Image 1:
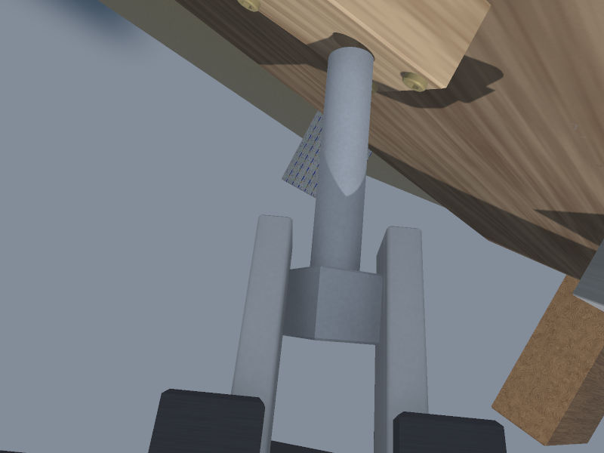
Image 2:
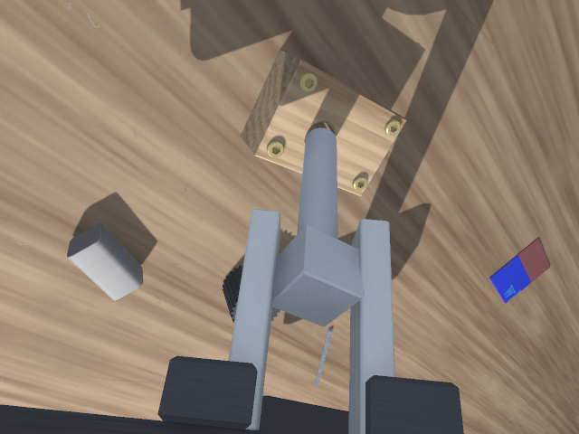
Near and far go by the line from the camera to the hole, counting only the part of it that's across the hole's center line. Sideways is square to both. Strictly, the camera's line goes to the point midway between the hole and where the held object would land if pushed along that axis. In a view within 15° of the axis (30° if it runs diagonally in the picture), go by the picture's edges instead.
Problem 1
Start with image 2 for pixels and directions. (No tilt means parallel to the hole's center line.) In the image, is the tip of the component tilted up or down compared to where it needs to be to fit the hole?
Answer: up
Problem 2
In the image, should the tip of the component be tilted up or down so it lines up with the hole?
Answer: down
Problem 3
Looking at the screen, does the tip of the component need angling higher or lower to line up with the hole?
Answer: Lower
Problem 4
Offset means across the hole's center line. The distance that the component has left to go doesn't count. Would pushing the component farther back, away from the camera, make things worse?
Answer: No
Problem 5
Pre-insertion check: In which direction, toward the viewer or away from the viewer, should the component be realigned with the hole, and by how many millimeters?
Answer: Away from the viewer, 1 mm
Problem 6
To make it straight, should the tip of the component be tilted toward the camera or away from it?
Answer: The tip should be tilted 10° toward the camera.
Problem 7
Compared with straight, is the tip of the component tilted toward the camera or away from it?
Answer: The tip is tilted 10° away from the camera.
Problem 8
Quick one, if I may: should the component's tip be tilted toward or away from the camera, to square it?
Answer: Toward
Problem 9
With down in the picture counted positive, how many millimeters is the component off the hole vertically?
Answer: 1 mm
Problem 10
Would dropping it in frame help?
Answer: No
